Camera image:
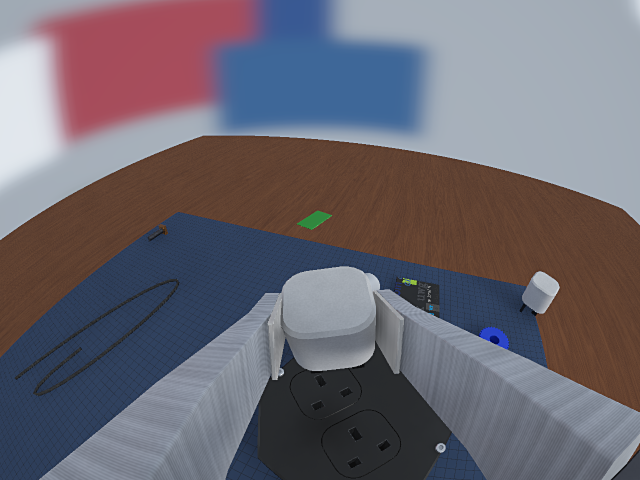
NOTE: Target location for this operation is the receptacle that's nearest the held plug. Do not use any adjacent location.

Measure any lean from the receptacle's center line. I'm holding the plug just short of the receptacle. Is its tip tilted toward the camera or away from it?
Away from the camera.
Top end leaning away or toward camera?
toward
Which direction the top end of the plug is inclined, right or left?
It is inclined to the left.
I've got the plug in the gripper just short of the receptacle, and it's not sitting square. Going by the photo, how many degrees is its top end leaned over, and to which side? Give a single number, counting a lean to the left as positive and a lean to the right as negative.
8°
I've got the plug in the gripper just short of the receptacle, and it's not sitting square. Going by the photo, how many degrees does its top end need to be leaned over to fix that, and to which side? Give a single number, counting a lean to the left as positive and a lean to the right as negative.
-8°
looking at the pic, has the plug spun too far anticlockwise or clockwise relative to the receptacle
clockwise
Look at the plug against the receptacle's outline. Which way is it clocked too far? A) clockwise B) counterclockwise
A
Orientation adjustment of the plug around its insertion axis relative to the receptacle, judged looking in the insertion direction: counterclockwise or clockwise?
counterclockwise
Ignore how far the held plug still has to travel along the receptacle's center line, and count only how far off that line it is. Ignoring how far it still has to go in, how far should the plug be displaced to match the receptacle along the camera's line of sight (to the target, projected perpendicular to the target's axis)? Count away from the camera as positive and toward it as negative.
+2.4 mm
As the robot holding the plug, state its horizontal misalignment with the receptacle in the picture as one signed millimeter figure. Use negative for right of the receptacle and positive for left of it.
-4.7 mm
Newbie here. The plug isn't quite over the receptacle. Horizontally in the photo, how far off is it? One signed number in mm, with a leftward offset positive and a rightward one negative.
-4.7 mm
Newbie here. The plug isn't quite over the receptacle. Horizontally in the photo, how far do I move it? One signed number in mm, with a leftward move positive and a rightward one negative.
+4.7 mm
